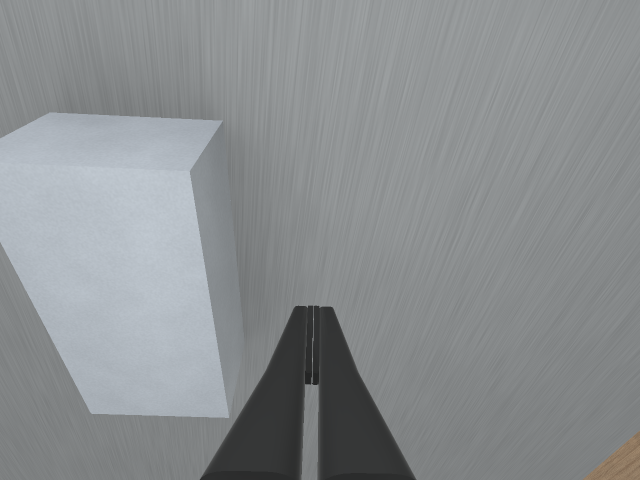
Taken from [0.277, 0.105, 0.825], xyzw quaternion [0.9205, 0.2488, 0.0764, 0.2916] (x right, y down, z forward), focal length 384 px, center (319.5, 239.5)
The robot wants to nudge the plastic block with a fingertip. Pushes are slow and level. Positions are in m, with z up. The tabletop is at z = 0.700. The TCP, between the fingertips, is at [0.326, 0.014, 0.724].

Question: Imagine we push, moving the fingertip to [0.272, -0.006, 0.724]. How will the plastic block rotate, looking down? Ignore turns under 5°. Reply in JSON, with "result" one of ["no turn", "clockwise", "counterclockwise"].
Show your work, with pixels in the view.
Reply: The push goes from [313, 311] to [153, 290].
In the view, it goes mostly left.
The center of mass is at [149, 282]. Projected to the push's height, it's at [145, 291].
The push's line passes through the center of mass.
Pushing left, through the center of mass, slides it with almost no turn.
Answer: {"result": "no turn"}
